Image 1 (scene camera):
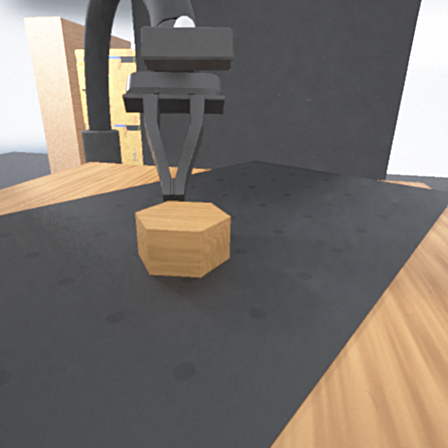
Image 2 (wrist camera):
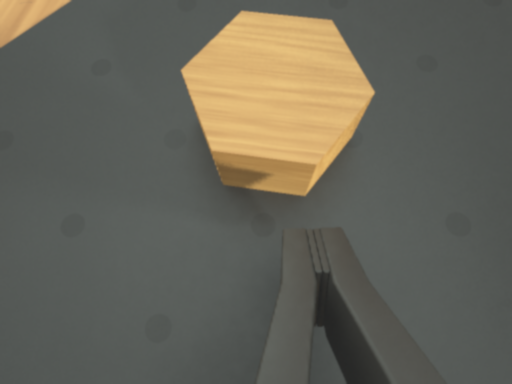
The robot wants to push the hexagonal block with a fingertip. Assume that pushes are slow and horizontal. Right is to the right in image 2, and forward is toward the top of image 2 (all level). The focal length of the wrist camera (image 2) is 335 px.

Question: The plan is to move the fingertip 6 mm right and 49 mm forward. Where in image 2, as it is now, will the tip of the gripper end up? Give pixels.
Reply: (321, 112)

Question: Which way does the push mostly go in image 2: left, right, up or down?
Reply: up

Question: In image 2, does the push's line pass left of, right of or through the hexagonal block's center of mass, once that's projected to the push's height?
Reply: Right of it

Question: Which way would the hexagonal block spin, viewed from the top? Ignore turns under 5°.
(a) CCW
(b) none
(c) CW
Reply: a

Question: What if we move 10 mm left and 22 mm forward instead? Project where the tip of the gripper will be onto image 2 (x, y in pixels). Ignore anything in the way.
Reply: (274, 187)

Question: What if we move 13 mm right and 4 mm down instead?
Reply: (351, 258)

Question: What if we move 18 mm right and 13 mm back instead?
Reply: (377, 301)

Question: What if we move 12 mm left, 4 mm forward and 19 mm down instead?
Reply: (269, 251)

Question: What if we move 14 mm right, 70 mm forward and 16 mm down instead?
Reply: (330, 89)

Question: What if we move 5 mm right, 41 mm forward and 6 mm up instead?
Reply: (320, 125)
